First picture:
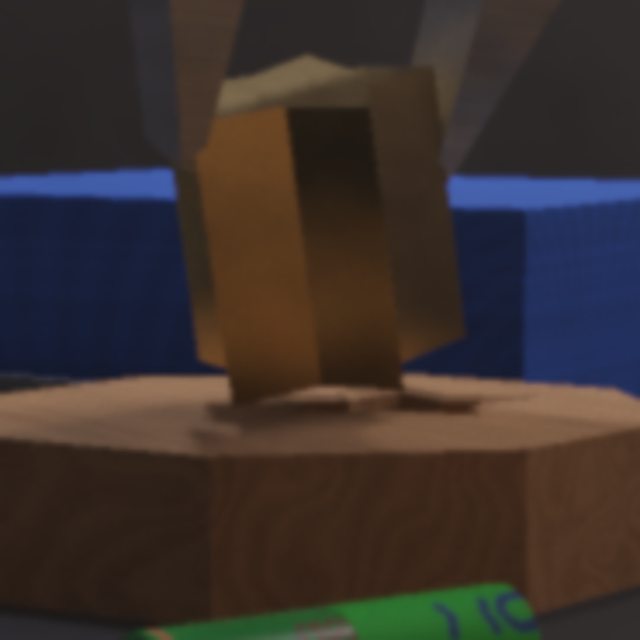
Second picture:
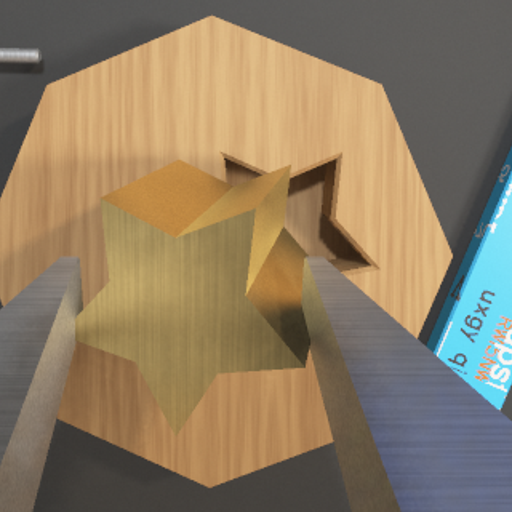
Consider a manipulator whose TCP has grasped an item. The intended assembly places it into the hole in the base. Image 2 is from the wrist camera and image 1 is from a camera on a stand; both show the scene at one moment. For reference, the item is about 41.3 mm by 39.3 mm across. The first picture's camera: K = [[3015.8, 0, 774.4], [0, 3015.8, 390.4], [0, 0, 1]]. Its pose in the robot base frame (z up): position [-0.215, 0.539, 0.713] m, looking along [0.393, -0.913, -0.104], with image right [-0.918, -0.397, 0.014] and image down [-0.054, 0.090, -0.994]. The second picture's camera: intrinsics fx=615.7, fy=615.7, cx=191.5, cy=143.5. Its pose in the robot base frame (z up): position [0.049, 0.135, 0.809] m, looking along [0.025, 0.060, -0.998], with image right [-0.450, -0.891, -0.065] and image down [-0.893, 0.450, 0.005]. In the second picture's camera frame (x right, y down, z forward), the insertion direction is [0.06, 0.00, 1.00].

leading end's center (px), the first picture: (328, 361)
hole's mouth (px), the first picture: (391, 401)
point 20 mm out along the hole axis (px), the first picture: (391, 272)
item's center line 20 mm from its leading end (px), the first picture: (312, 236)
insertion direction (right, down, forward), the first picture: [-0.01, 0.99, 0.10]
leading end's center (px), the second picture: (233, 238)
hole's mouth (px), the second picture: (280, 235)
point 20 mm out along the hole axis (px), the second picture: (287, 250)
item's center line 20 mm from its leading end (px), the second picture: (211, 265)
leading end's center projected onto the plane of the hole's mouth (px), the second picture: (233, 233)
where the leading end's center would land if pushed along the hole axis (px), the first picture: (328, 405)

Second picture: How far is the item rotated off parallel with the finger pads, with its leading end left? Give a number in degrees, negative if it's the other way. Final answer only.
-16.1

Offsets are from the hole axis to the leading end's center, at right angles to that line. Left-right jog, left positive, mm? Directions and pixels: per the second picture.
-11 mm

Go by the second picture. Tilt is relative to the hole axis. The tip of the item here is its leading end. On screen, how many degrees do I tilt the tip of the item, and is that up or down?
6.7°, down

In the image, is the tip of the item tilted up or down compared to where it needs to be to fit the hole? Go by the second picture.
up

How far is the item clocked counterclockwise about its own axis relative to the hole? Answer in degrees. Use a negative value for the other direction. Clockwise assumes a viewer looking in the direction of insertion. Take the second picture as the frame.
-1.0

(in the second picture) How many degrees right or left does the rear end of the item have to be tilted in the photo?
12.4° right.

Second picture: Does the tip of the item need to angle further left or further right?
Further left

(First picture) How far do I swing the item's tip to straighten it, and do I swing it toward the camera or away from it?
12.4°, toward the camera

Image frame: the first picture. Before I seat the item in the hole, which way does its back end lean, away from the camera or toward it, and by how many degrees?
Toward the camera, by 12.4 degrees.
